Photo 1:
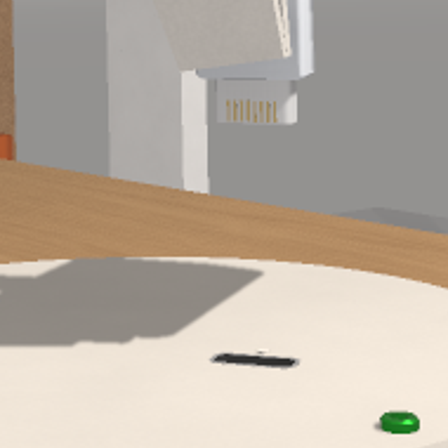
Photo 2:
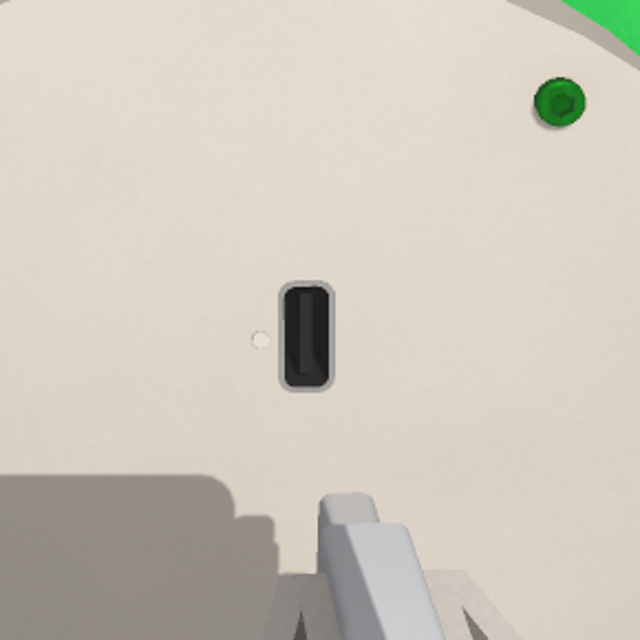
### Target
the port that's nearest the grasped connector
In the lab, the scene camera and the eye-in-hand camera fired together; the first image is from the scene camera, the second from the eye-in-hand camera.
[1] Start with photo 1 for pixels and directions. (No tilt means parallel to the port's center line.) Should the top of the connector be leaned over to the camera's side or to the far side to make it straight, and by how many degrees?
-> To the far side, 4 degrees.
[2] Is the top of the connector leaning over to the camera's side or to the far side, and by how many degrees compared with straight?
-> To the camera's side, 4 degrees.
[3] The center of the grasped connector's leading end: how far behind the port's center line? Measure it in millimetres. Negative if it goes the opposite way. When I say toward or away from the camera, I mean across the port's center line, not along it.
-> 0
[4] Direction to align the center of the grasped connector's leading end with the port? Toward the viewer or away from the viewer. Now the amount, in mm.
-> 0 mm
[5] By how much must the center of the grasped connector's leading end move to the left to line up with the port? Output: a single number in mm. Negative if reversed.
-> +1
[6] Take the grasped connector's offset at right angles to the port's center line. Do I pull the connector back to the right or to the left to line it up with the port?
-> left
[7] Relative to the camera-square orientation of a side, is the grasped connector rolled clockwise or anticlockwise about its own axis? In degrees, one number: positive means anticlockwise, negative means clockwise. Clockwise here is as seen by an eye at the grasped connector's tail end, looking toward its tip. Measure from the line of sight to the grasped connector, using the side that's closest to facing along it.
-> -18
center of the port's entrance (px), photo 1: (254, 360)
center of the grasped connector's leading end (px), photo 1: (256, 122)
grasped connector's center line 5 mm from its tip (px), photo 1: (255, 92)
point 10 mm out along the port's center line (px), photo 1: (253, 300)
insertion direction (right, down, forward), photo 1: [0.02, 1.00, 0.02]
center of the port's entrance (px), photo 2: (306, 337)
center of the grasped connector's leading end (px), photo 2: (344, 553)
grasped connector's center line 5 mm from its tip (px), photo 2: (353, 591)
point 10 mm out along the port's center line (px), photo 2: (314, 384)
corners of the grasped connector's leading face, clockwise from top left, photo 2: (318, 491), (374, 490), (368, 613), (314, 615)
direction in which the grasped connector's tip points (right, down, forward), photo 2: [-0.03, -0.28, 0.96]
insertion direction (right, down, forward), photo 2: [0.03, -0.30, 0.95]
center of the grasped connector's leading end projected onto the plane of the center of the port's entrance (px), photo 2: (306, 328)
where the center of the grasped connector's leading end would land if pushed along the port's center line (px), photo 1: (261, 361)
